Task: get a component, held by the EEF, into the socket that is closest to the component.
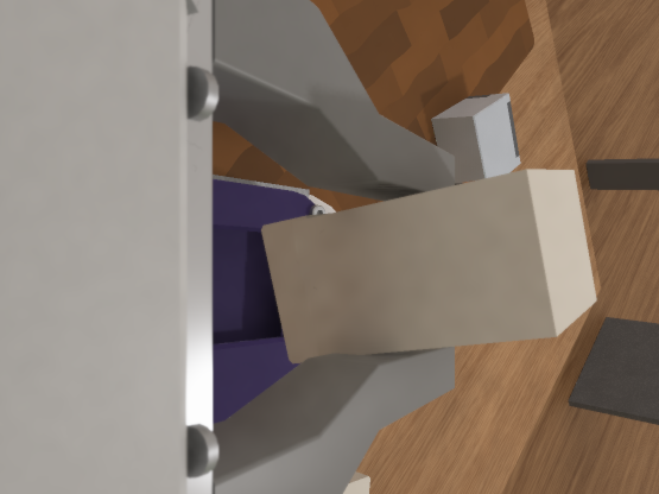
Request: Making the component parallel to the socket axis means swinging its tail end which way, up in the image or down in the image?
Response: down
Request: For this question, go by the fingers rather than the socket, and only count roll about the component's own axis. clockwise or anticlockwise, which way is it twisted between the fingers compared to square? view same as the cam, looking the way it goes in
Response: anticlockwise
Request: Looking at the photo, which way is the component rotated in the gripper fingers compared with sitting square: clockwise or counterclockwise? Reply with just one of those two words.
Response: counterclockwise
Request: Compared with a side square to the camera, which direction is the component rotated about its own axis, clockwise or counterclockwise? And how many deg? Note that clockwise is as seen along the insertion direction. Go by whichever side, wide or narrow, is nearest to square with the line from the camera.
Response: counterclockwise, 4 degrees
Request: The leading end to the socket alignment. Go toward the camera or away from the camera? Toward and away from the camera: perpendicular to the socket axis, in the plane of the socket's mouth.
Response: away
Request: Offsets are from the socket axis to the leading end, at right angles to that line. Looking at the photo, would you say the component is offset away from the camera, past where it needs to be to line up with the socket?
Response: No
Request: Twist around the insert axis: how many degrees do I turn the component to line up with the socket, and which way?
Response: 9°, clockwise
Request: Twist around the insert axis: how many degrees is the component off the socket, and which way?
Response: 9°, counterclockwise
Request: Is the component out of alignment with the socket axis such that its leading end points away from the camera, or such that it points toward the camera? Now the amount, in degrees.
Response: toward, 5 degrees
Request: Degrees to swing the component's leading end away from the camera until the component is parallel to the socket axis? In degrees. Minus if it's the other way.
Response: +5
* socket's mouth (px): [246, 287]
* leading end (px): [316, 284]
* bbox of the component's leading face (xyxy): [261, 220, 362, 359]
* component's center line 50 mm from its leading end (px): [539, 248]
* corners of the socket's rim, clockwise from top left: [199, 227], [292, 234], [286, 337], [192, 348]
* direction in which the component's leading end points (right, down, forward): [-0.89, 0.14, 0.44]
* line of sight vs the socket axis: 39 degrees
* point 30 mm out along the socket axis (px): [335, 300]
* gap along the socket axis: 29 mm
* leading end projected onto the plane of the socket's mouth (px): [229, 272]
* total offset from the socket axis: 6 mm
